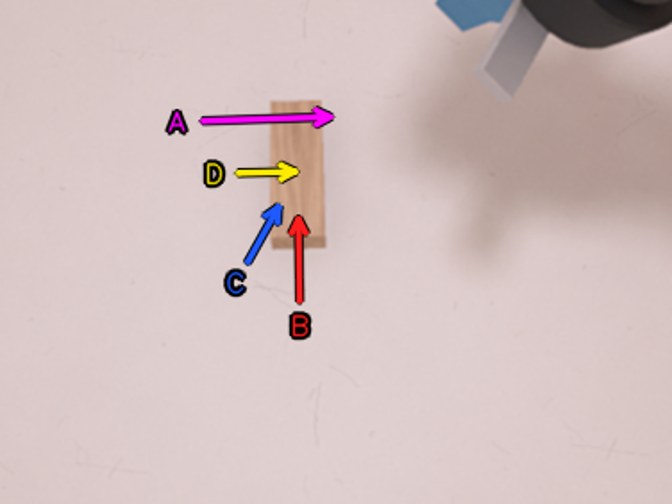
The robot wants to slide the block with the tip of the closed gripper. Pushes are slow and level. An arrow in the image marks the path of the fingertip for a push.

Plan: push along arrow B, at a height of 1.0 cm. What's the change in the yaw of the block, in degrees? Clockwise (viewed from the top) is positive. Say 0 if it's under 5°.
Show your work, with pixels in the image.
The push goes from (299, 301) to (298, 218).
In the image, it goes mostly up.
The center of mass is at (297, 173).
The push's line passes through the center of mass.
Pushing up, through the center of mass, slides it with almost no turn.
Answer: 0
